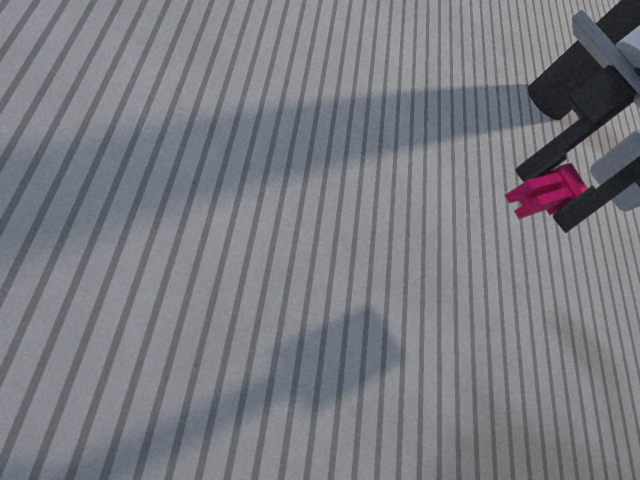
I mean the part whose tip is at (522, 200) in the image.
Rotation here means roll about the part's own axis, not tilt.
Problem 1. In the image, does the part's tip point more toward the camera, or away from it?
toward

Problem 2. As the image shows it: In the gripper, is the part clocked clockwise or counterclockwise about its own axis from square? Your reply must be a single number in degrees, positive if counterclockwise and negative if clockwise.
-8.1
